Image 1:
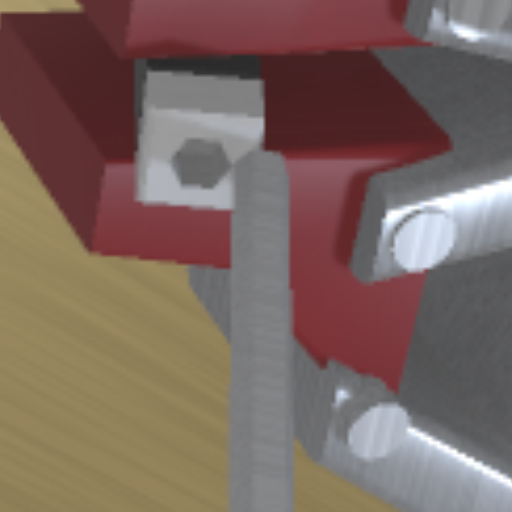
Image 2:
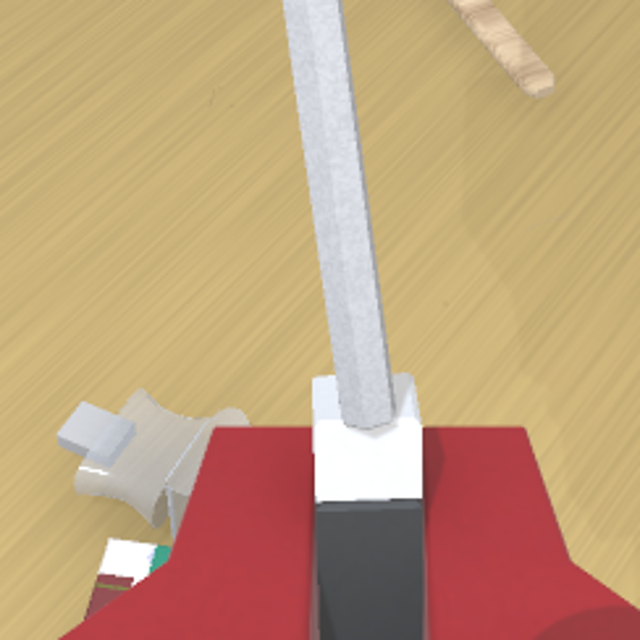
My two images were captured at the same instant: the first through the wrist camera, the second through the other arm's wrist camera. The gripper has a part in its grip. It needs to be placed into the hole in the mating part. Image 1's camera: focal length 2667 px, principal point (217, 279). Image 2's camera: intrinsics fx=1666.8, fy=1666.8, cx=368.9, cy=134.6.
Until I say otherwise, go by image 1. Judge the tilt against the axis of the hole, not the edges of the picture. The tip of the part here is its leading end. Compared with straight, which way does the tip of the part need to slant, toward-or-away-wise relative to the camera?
Away from the camera
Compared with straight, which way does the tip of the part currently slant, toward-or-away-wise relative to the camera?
Toward the camera
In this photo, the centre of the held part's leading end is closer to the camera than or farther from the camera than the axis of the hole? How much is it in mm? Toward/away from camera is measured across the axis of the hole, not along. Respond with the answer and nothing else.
farther, 0.6 mm
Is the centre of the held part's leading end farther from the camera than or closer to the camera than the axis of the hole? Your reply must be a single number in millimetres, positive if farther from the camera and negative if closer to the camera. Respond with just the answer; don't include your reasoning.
0.6
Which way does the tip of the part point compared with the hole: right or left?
Right
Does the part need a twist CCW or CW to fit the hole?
It needs a 9.0° twist CCW.
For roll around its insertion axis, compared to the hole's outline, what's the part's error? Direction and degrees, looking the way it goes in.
Clockwise 9.0°
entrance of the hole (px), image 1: (200, 163)
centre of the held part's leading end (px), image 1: (260, 169)
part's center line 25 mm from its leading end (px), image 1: (261, 445)
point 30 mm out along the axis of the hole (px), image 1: (217, 456)
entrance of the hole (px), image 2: (365, 396)
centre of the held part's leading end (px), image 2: (369, 418)
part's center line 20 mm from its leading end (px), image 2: (325, 94)
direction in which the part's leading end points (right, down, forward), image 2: [0.12, 0.96, 0.27]
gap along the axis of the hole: 0.3 mm
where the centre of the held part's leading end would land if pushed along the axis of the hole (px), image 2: (369, 422)
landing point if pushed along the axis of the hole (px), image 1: (260, 167)
